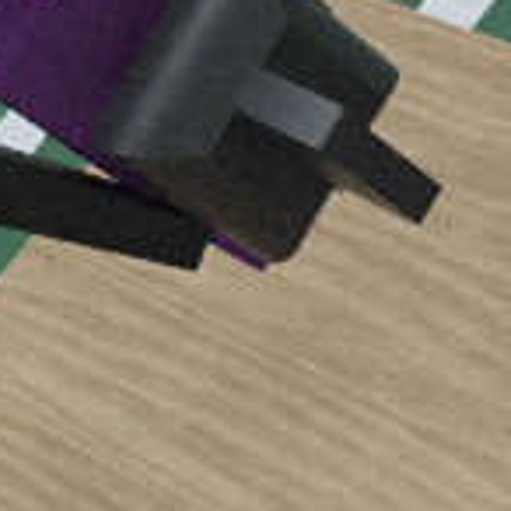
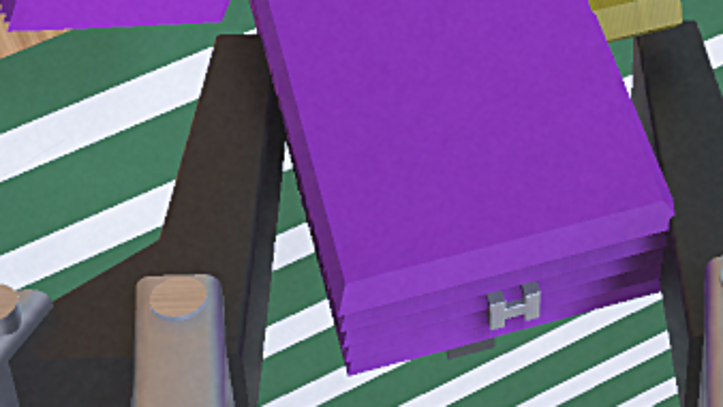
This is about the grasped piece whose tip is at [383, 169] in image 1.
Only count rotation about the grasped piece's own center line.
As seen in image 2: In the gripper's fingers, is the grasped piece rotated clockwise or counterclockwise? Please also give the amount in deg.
14.3 deg counterclockwise
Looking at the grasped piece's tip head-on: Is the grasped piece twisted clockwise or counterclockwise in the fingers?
clockwise
